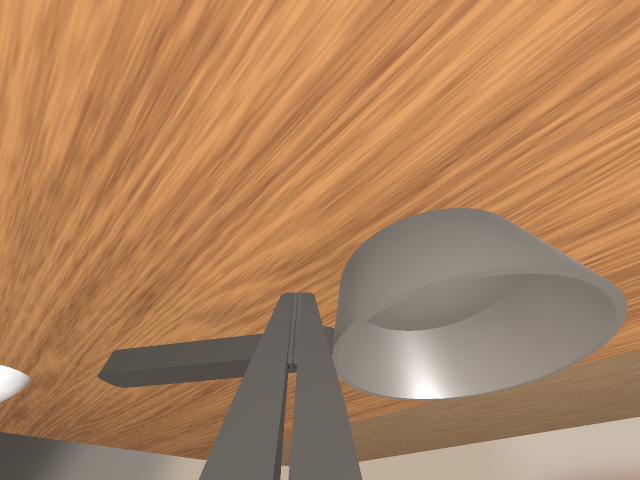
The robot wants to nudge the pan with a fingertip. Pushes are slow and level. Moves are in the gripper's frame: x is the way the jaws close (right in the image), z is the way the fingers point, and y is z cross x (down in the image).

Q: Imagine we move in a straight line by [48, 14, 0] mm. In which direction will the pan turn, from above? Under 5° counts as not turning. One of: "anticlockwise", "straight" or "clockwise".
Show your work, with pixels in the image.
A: The push goes from [298, 295] to [385, 311].
In the image, it goes mostly right.
The center of mass is at [417, 308]. Projected to the push's height, it's at [421, 318].
The push's line passes through the center of mass.
Pushing right, through the center of mass, slides it with almost no turn.
Answer: straight
